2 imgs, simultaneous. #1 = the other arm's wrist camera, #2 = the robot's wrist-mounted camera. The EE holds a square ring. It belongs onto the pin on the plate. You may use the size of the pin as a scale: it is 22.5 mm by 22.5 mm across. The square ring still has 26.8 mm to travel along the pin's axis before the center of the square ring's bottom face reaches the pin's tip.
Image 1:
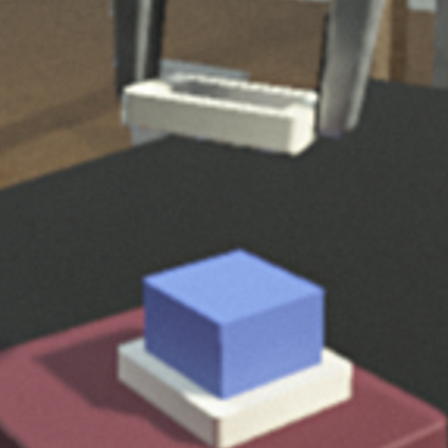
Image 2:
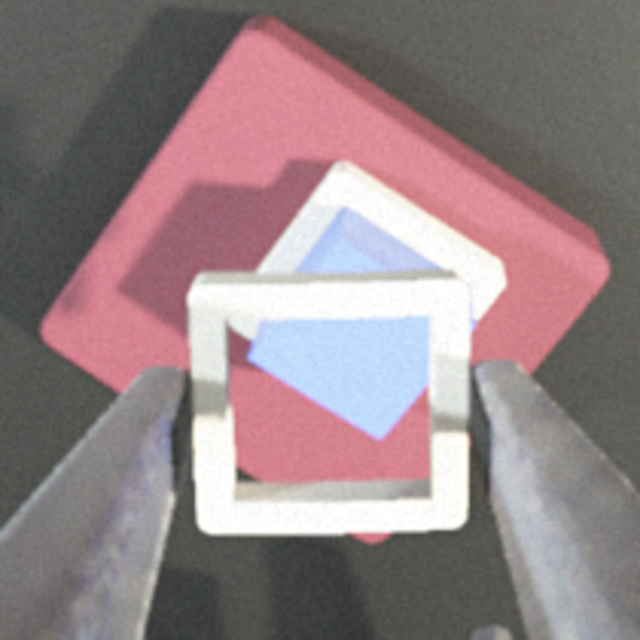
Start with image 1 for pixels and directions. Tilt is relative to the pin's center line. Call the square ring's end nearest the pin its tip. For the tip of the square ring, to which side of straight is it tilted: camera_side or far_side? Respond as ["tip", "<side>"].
["tip", "camera_side"]
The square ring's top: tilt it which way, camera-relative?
Toward the camera.
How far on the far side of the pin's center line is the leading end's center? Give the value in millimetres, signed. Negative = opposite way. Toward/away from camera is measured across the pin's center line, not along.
+6.6
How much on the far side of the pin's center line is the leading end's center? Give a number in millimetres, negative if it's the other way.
+6.6
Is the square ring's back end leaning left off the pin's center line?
no
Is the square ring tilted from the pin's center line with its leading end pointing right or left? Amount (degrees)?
left, 7°
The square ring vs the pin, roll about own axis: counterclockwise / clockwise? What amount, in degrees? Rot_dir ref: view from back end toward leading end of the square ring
counterclockwise, 35°
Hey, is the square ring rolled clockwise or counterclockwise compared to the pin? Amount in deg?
counterclockwise, 35°
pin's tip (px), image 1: (231, 284)
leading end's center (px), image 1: (228, 127)
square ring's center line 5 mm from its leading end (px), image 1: (232, 99)
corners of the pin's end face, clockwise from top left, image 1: (143, 279), (240, 251), (323, 290), (221, 324)
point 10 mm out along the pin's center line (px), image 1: (231, 230)
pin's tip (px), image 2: (360, 342)
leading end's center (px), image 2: (330, 394)
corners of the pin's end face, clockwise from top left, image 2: (339, 238), (475, 324), (380, 439), (248, 357)
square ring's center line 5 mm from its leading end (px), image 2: (330, 410)
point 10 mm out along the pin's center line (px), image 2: (357, 375)
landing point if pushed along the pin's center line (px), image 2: (344, 302)
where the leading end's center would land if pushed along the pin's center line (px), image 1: (229, 269)
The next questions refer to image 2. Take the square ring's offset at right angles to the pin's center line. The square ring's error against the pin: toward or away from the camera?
Toward
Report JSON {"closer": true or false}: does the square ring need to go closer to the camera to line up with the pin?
{"closer": false}
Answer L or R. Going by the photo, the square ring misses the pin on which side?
L
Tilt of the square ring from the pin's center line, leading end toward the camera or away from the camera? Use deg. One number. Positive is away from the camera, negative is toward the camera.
+7
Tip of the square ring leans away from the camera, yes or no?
Yes
